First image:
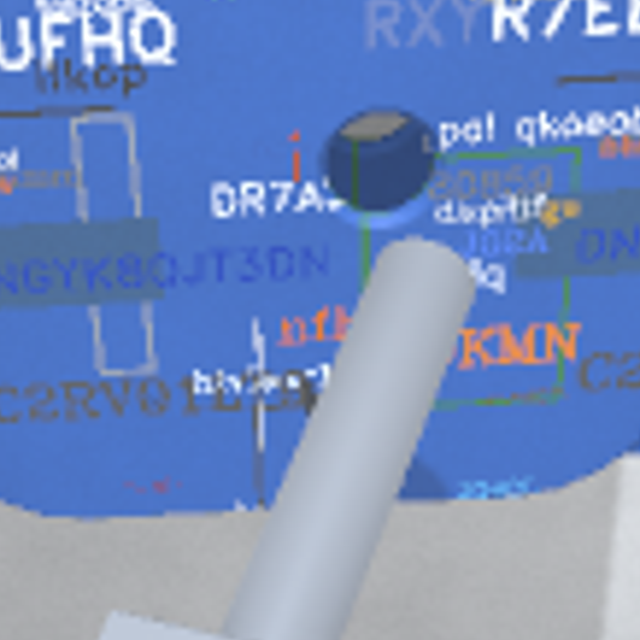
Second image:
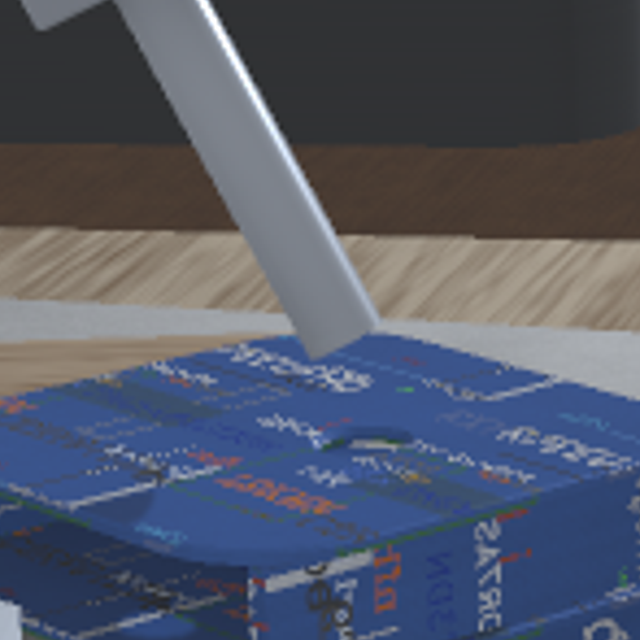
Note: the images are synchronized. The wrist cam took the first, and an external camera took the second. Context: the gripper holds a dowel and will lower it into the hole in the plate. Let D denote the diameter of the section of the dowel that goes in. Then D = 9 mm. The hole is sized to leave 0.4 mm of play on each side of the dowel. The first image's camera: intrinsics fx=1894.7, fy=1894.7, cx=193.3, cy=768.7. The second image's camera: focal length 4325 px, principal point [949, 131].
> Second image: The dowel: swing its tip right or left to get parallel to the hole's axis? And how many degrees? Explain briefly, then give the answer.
Tip at [346, 340]
30 mm back along its center line: [217, 101]
If it were straight, that would be at [336, 74]
The difference has a component of 120.4 px left
At about 9.23 px/mm, that's 120.4 / 9.23 = 13.0 mm
Its back end leans asin(13.0 / 30) = 26° that way, so its tip points right
=> 26° left

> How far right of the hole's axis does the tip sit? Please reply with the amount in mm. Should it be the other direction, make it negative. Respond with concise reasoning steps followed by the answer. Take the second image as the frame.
Tip at [346, 340], hole at [362, 440]
Gap along the axis ≈ 12.9 mm
Pushed straight in, it lands at [351, 452]
Its miss has a component of 10.9 px left
Scale that way ≈ 9.02 px/mm
Offset = 10.9 / 9.02 = 1.2 mm
=> -1.2

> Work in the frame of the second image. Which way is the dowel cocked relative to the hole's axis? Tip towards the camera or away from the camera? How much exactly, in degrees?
8° towards

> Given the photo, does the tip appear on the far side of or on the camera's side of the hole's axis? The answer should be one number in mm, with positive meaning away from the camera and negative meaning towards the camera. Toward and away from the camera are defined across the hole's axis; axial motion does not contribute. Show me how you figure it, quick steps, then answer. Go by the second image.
The second image: tip at [346, 340], hole at [362, 440]
The first image: tip at [425, 278], hole at [380, 169]
Let g be the gap along the axis, d the offset away from the second image's camera, and s the offset to the right in the second image
s ≈ -1.2 mm
In the second image it looks 11.2 mm out along the axis: 0.96 g + 0.27 d = 11.2
In the first image it looks 9.5 mm out along the axis: 0.45 g - 0.64 d - 0.63 s = 9.5
Solving: g = 12.9 mm, d = -4.6 mm
=> -4.6

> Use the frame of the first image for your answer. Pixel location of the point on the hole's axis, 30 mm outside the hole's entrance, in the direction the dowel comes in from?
[407, 346]

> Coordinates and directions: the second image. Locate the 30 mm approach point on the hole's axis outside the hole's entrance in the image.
[351, 180]

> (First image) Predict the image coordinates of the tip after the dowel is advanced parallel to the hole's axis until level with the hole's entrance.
[413, 206]

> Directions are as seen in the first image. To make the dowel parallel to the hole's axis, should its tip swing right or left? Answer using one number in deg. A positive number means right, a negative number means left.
-24

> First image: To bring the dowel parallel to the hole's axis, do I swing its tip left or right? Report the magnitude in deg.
24° left
